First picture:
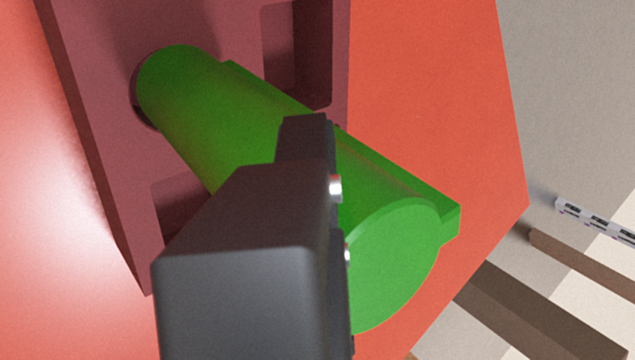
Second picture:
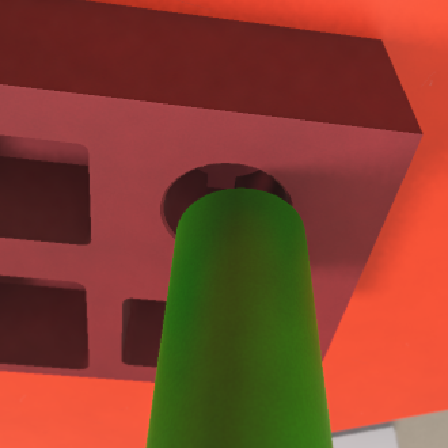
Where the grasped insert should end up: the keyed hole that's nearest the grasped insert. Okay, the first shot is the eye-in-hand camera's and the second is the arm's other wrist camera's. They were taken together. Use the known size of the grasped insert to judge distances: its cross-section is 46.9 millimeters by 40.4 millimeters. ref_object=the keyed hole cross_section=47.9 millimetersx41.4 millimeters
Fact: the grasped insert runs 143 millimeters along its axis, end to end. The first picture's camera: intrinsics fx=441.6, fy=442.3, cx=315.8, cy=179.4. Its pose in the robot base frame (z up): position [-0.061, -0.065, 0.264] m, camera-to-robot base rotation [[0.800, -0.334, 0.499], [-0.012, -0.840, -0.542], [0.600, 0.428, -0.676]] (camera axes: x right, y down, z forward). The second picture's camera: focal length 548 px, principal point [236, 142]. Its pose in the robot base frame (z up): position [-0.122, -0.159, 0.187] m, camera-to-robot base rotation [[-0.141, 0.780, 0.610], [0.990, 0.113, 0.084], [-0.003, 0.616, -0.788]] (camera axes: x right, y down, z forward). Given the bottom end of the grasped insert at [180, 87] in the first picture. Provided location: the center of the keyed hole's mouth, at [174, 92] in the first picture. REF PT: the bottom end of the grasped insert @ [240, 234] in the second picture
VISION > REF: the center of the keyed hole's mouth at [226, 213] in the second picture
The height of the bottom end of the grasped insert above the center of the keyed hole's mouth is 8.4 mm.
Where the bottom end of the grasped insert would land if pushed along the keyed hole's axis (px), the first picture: [173, 82]
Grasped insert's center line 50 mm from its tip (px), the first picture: [225, 128]
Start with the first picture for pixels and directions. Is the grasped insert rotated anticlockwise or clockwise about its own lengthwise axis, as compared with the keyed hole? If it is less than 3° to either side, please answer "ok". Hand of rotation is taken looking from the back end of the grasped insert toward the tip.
Anticlockwise
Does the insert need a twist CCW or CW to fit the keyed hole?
It needs an 8.1° twist CW.
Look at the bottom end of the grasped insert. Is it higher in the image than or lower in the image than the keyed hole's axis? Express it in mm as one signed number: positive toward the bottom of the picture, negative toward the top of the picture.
-4.8
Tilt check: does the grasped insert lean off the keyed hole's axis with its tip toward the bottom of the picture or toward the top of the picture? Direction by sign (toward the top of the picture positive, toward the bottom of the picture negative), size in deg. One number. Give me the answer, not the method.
+1.0
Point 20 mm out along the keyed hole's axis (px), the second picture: [225, 261]
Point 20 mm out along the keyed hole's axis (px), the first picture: [191, 105]
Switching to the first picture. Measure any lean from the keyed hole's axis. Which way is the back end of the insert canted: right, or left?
It's canted left.
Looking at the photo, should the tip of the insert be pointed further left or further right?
It should be pointed further left.
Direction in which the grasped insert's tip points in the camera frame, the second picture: [0.01, -0.58, 0.82]
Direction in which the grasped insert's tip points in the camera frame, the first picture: [-0.56, -0.46, 0.69]
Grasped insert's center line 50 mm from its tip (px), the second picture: [239, 383]
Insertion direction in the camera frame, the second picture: [0.00, -0.62, 0.79]
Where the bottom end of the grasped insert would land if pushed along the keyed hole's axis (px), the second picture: [240, 215]
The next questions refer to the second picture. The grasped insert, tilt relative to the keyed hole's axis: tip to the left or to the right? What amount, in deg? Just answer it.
Right, 0.5°
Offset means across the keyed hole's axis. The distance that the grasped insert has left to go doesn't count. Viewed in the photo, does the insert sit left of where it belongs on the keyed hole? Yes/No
No
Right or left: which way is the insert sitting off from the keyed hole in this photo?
right
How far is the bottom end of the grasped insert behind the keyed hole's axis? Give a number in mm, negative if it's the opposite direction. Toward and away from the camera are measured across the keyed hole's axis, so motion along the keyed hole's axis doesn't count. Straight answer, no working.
+1.0
